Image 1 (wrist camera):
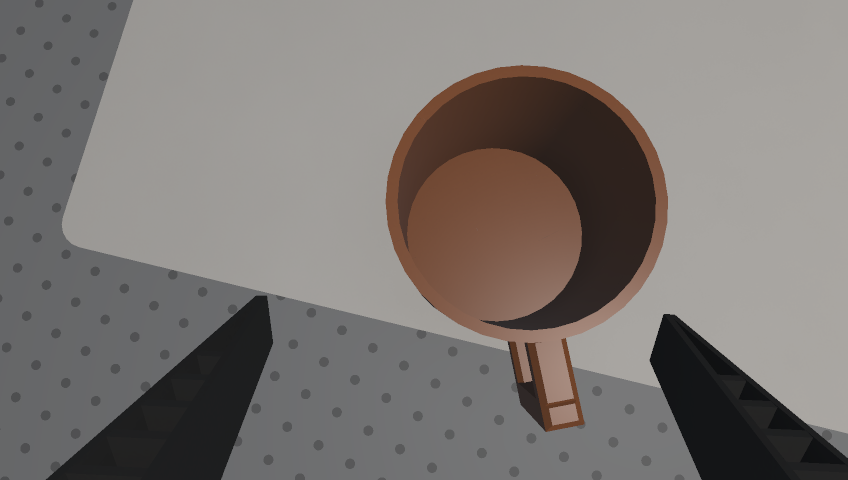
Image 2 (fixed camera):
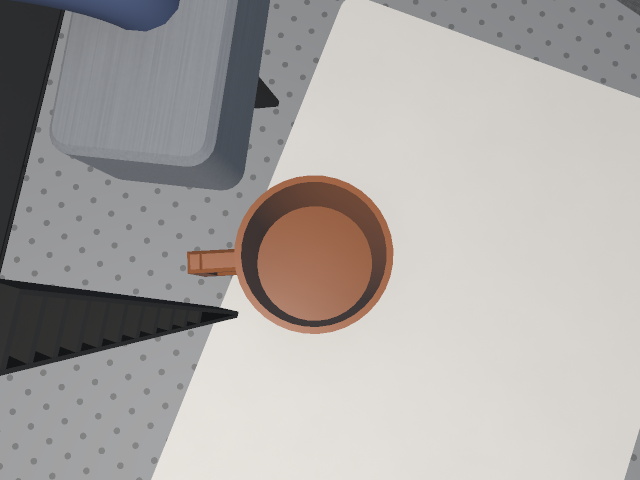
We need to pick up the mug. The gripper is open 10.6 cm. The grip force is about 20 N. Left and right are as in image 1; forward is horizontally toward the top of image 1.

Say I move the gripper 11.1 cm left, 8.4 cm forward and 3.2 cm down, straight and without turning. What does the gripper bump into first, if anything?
The mug

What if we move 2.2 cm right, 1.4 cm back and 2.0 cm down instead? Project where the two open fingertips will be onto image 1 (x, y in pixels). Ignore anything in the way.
(357, 362) and (701, 378)

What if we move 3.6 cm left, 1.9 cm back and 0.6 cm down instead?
(147, 388) and (522, 406)

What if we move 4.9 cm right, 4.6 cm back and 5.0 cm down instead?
(442, 445) and (738, 459)

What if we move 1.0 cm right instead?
(307, 319) and (694, 337)
